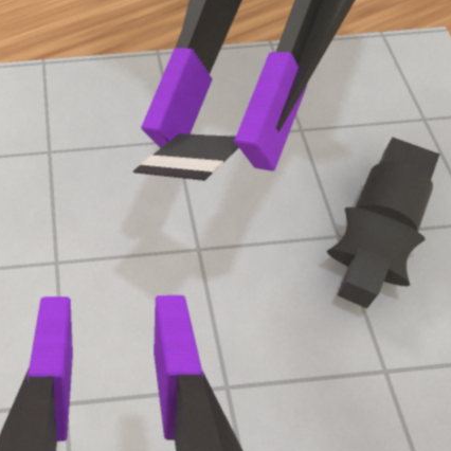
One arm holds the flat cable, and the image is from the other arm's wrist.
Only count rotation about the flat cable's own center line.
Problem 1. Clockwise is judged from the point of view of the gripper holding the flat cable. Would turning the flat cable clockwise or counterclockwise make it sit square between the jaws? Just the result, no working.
counterclockwise
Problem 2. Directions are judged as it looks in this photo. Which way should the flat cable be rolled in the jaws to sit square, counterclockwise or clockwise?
clockwise
